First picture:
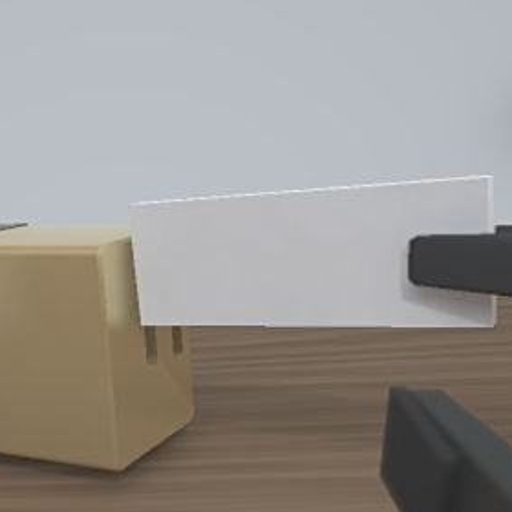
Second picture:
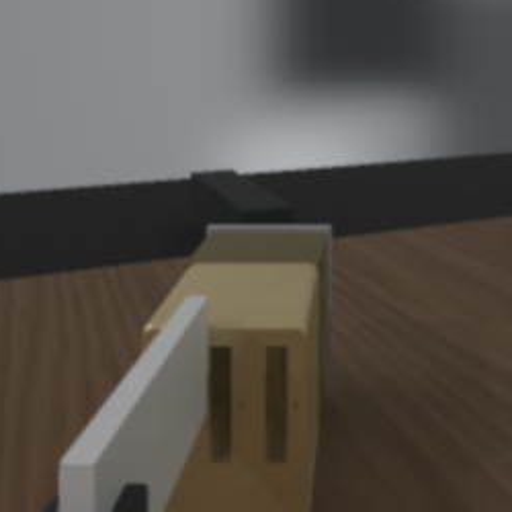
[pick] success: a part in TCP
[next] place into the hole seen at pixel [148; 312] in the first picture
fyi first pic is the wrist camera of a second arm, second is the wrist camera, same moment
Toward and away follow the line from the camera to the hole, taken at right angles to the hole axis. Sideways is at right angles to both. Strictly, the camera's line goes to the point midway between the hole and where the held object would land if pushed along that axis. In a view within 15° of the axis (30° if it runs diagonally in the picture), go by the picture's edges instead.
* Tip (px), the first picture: (139, 264)
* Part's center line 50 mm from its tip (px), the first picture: (309, 258)
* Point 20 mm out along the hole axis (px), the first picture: (210, 315)
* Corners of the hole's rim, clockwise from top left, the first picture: (139, 256), (150, 252), (157, 365), (147, 371)
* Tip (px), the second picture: (197, 354)
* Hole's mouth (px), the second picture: (220, 404)
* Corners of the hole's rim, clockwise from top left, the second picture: (210, 345), (231, 345), (231, 462), (209, 462)
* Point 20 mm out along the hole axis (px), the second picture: (206, 440)
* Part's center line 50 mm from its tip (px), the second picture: (148, 438)
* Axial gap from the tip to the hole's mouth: 1.9 mm
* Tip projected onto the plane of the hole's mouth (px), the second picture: (198, 351)
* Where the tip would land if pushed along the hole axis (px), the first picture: (133, 263)

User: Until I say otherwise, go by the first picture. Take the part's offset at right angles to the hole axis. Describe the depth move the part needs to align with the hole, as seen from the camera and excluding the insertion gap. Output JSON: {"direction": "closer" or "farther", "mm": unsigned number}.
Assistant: {"direction": "farther", "mm": 9.6}

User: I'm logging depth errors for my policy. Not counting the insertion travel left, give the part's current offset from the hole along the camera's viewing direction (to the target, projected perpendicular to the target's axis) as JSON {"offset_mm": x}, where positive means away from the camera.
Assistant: {"offset_mm": -9.6}

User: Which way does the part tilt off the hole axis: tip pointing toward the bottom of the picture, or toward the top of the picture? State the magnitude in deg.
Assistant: Down, 2°

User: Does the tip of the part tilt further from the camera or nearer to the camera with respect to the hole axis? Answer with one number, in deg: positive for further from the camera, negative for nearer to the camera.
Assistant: 1

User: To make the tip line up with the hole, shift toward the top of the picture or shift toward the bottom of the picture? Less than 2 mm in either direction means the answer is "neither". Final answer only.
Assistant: Down

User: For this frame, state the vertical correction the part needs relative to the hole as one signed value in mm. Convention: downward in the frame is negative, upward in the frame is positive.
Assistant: -14.0 mm

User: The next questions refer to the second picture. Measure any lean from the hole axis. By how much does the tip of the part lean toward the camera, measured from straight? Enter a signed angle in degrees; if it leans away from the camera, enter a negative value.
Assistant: -2°

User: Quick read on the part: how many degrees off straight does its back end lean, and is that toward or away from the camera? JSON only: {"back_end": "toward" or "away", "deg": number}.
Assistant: {"back_end": "toward", "deg": 2}
